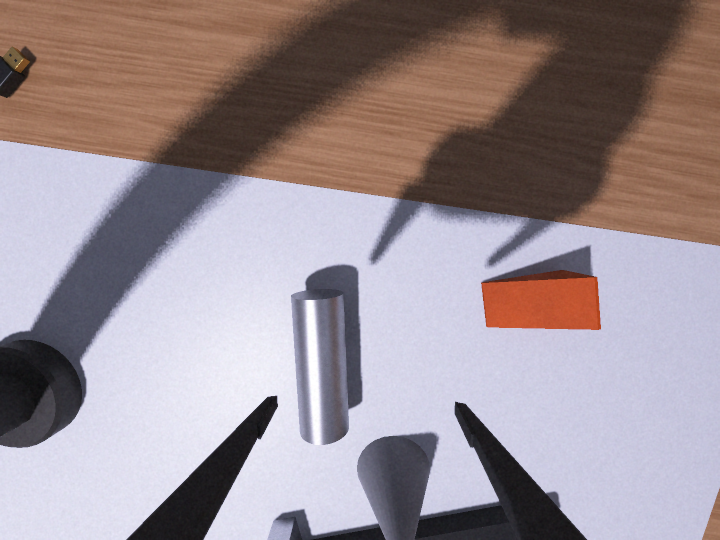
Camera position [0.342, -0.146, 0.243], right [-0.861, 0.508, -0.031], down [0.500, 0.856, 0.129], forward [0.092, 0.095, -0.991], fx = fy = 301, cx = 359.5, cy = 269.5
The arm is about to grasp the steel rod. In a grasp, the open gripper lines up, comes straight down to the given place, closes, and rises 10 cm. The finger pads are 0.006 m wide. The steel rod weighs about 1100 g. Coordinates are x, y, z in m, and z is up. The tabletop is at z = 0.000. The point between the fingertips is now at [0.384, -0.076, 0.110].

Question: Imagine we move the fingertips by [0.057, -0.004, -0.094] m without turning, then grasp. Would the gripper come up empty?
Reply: No.

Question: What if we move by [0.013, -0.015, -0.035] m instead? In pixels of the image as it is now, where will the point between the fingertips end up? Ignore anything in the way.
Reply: [334, 359]

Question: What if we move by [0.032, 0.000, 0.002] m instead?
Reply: [307, 437]

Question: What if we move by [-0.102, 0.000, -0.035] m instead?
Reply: [522, 284]
